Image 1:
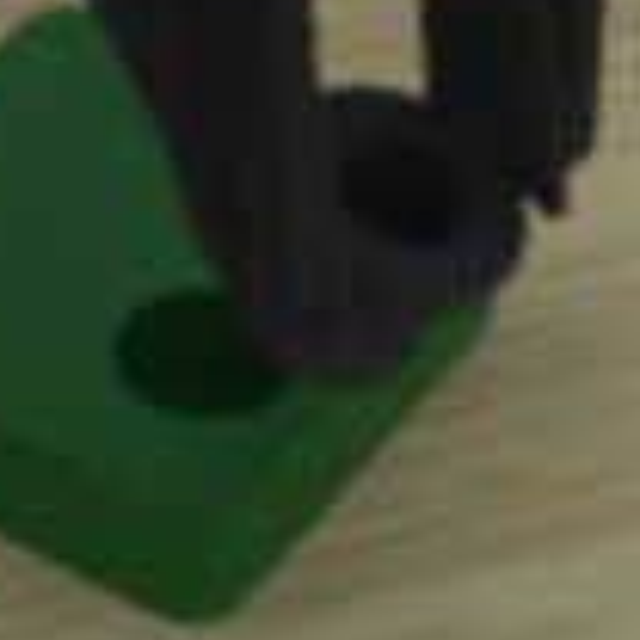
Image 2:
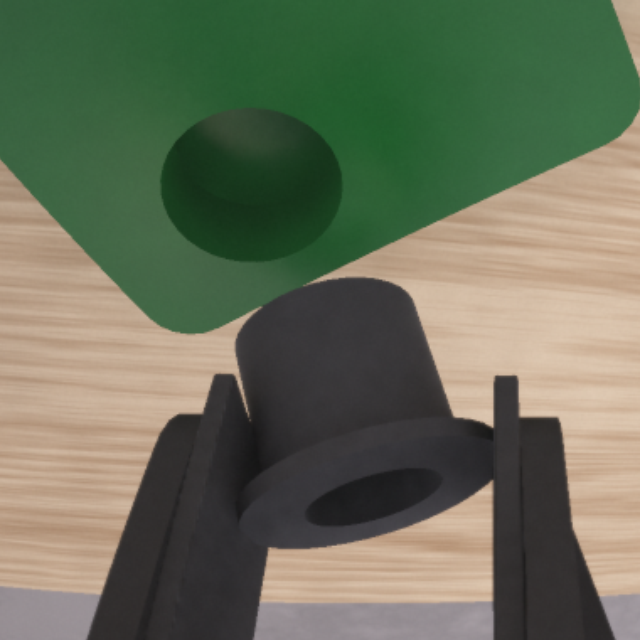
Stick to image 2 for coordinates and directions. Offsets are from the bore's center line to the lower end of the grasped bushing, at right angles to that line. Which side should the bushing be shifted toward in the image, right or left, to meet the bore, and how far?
Left, 9 mm
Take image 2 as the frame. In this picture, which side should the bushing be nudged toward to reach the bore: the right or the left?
It should be nudged toward the left.
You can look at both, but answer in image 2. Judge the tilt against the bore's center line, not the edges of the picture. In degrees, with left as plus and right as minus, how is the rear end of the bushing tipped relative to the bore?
-12°
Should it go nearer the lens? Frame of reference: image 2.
Yes
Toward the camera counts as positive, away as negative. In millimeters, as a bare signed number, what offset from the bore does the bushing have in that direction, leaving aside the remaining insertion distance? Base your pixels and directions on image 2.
-11
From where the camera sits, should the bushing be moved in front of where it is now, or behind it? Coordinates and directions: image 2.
in front
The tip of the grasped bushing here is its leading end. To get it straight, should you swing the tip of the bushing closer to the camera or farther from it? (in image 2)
farther
